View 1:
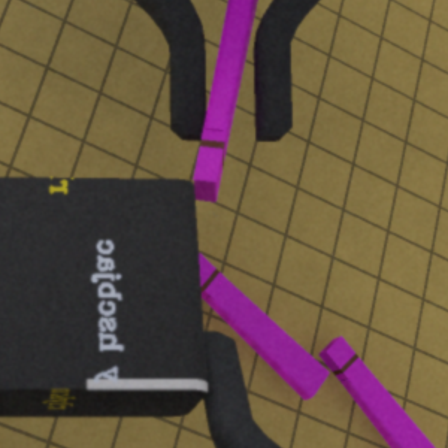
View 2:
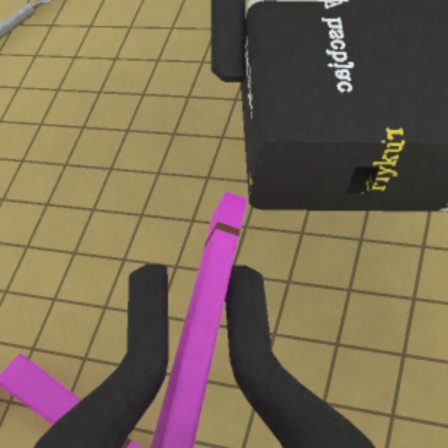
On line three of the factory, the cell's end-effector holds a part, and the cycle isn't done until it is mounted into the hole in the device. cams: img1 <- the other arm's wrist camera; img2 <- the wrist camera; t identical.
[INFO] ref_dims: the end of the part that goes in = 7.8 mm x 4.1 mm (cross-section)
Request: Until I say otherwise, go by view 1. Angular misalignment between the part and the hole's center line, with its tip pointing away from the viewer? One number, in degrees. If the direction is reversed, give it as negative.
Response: -2

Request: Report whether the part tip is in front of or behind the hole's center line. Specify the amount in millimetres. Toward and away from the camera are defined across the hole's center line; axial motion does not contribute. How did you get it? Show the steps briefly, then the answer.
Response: View 1: tip at (204, 191), hole at (73, 206)
View 2: tip at (229, 205), hole at (363, 180)
Let g be the gap along the axis, d the offset away from view 1's camera, and s the offset to the right in view 1
s ≈ 23.2 mm
In view 1 it looks 2.3 mm out along the axis: 0.9 g - 0.44 d + 0.04 s = 2.3
In view 2 it looks 0.4 mm out along the axis: 0.82 g + 0.51 d - 0.26 s = 0.4
Solving: g = 4.3 mm, d = 5.7 mm
Answer: 5.7 mm behind

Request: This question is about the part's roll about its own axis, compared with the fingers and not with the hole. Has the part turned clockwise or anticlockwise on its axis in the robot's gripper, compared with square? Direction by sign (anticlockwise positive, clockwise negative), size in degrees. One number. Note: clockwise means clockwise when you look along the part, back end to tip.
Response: -12

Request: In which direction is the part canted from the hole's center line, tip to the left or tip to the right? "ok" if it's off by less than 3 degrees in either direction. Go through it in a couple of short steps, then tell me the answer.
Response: Tip at (204, 191)
30 mm back along its center line: (232, 53)
If it were straight, that would be at (195, 48)
The difference has a component of 37.5 px to the right
At about 5.34 px/mm, that's 37.5 / 5.34 = 7.0 mm
Its back end leans asin(7.0 / 30) = 13° that way, so its tip points to the left
Answer: Left

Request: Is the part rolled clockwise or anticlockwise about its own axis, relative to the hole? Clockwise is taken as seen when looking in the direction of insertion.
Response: Clockwise

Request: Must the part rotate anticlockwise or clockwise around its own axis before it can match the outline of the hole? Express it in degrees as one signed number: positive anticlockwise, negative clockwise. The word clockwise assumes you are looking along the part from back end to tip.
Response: 12

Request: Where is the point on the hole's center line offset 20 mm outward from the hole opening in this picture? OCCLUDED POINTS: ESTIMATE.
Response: (72, 106)

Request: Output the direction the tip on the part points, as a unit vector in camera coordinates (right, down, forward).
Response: [-0.23, 0.93, -0.30]

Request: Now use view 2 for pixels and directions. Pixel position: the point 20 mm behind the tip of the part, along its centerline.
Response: (206, 302)

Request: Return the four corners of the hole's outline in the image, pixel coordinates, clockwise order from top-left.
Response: (355, 166), (380, 166), (369, 193), (345, 193)

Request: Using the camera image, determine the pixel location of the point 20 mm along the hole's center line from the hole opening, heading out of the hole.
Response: (378, 277)

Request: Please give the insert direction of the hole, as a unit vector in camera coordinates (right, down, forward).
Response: [-0.01, -0.86, 0.52]

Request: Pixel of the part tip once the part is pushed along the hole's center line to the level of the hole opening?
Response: (228, 185)

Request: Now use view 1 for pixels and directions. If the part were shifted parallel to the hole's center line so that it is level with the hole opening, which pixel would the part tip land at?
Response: (206, 213)

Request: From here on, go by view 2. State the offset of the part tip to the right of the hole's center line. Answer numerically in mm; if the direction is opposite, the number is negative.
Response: -23.7

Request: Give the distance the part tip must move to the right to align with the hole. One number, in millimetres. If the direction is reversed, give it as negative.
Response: 23.7

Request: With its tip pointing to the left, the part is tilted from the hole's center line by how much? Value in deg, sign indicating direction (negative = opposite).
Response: -13
